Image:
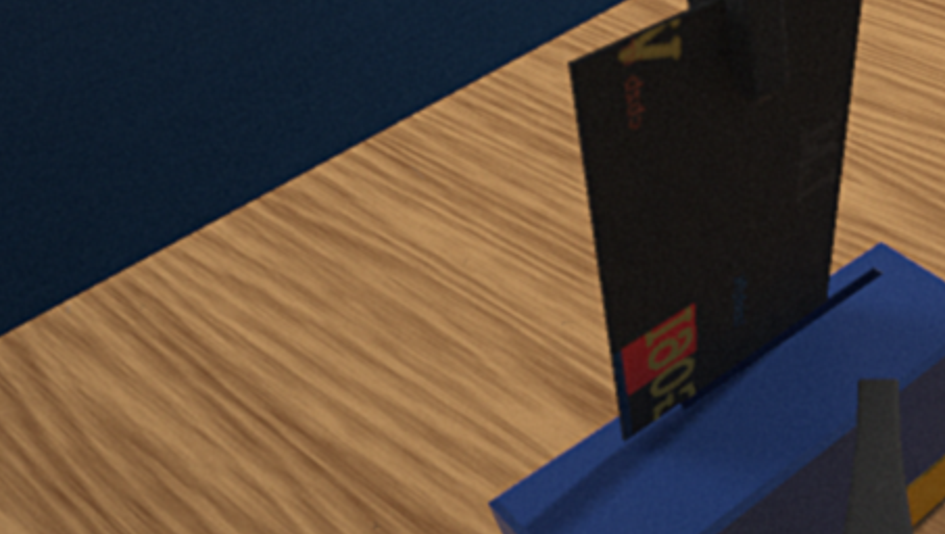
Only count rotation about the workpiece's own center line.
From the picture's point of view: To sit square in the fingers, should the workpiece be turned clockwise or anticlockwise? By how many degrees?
0 degrees

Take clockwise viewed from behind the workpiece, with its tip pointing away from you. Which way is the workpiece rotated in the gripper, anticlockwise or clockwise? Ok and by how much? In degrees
0 degrees

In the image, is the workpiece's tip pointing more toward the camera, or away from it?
Away
